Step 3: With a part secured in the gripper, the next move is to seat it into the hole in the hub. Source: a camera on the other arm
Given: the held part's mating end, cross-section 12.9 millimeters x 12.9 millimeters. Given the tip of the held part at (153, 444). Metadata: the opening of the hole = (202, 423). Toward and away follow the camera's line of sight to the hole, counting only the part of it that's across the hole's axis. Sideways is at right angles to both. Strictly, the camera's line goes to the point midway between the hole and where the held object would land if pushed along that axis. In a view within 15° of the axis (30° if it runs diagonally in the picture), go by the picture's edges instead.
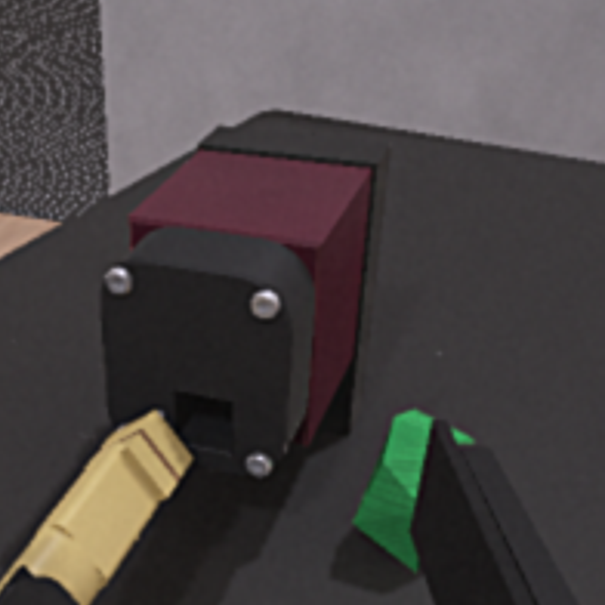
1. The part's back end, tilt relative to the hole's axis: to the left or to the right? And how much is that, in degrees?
0°
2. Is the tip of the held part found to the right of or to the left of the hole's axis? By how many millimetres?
left, 6.0 mm
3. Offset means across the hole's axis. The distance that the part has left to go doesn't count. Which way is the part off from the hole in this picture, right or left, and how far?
Left, 6.0 mm
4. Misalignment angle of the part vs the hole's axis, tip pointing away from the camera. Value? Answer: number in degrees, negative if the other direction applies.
0
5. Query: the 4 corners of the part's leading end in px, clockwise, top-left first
(116, 432), (156, 410), (191, 456), (150, 475)
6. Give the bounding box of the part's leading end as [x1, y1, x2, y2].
[116, 410, 191, 475]
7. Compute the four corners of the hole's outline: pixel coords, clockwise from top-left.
(173, 391), (232, 402), (231, 454), (174, 442)
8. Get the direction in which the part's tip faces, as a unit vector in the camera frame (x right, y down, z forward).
[0.39, -0.55, 0.74]
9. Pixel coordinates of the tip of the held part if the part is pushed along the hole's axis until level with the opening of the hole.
(174, 415)
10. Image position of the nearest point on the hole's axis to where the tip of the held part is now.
(182, 452)
